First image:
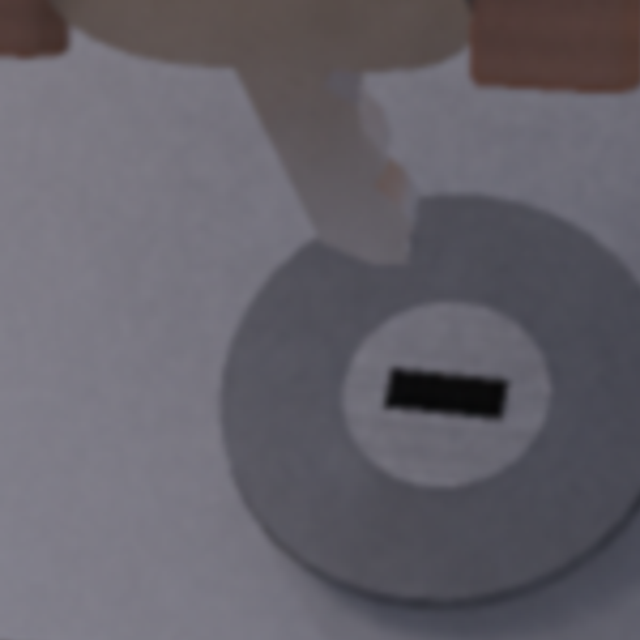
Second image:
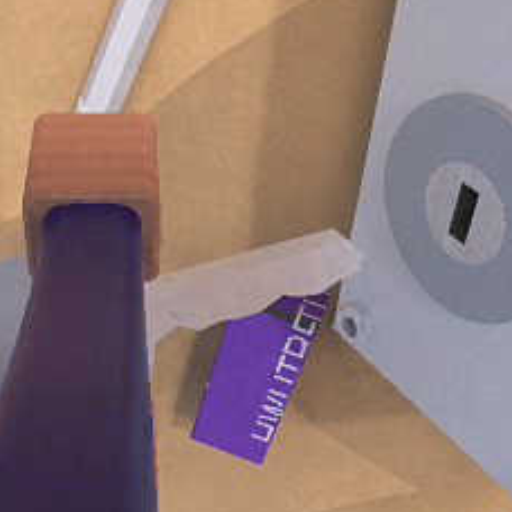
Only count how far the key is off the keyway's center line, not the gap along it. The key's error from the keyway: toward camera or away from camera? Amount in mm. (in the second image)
Toward camera, 1.7 mm.
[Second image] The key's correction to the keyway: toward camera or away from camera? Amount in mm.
Away from camera, 1.7 mm.
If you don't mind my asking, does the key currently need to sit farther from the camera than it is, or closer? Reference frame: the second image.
farther
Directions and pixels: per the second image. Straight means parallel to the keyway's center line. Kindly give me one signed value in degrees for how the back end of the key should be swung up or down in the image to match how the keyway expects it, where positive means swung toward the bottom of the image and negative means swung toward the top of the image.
+4°
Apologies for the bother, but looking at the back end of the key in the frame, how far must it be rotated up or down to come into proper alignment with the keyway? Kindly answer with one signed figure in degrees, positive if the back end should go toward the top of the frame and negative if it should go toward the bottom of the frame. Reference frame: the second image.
-4°
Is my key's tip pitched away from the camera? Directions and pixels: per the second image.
Yes.
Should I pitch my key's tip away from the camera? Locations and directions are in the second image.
No.
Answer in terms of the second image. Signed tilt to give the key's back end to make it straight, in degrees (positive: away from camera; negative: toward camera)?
+2°
